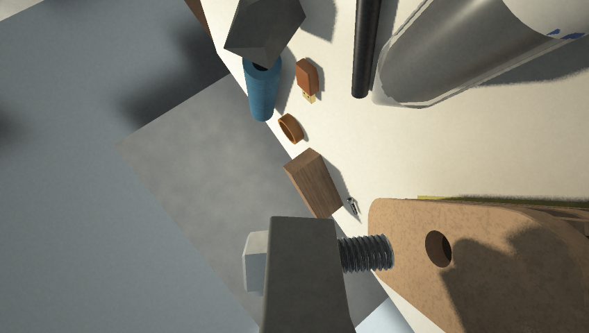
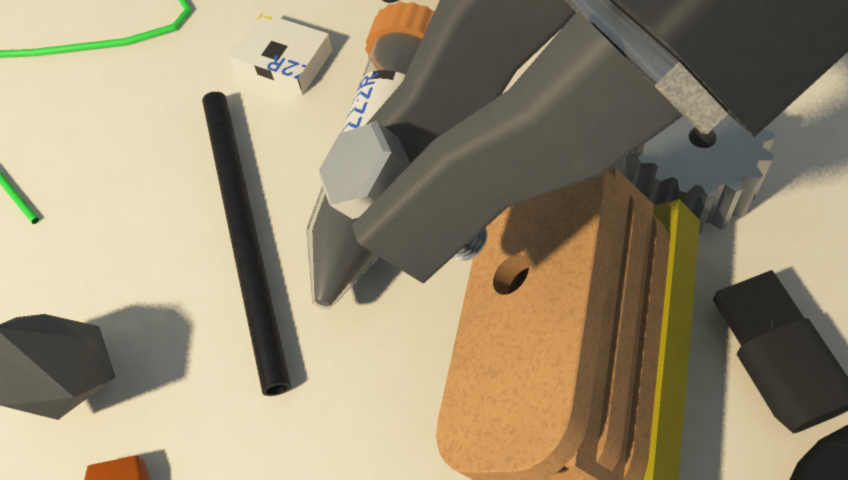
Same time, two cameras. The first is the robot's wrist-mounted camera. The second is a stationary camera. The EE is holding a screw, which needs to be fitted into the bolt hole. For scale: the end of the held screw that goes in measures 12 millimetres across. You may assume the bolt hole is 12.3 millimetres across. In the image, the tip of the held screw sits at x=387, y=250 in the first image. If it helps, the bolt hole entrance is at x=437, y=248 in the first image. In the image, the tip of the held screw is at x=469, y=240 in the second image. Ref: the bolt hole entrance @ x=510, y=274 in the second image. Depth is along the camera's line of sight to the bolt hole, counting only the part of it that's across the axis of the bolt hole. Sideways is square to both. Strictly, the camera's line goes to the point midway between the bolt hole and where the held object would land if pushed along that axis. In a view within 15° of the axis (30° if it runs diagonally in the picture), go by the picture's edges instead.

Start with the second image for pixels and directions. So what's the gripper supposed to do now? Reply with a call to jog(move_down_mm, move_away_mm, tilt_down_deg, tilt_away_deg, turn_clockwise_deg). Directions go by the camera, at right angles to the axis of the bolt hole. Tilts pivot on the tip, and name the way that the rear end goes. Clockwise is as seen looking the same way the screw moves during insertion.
jog(0.5, 0.6, -2, 11, 0)

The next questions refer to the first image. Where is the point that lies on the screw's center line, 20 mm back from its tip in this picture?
x=329, y=256

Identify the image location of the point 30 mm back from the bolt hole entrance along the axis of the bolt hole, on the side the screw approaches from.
x=355, y=248

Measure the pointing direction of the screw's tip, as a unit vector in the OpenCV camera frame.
[0.99, -0.11, -0.02]

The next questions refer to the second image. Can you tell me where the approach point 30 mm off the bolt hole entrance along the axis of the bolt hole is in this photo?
x=438, y=220

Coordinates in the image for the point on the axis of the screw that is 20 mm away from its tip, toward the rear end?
x=424, y=210

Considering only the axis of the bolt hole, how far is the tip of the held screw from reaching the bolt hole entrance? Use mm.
19 mm

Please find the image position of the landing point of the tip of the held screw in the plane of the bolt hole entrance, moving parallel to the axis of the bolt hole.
x=512, y=273

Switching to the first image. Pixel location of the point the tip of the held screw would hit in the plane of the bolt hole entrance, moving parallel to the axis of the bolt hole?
x=437, y=250
